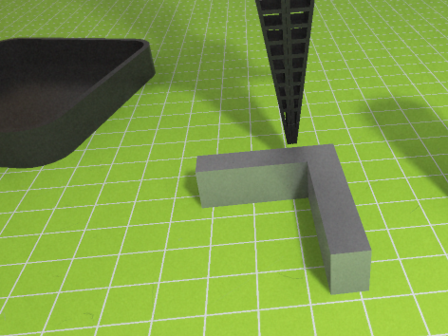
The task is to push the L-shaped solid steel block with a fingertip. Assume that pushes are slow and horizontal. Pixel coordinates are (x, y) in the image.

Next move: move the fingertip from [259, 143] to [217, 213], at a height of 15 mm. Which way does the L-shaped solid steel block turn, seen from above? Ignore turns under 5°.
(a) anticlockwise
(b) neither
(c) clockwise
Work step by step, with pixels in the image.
In the image, it goes mostly down.
The center of mass is at [298, 195].
The push's line passes left of the center of mass.
Pushing down, left of the center of mass, turns it counterclockwise.
Answer: a
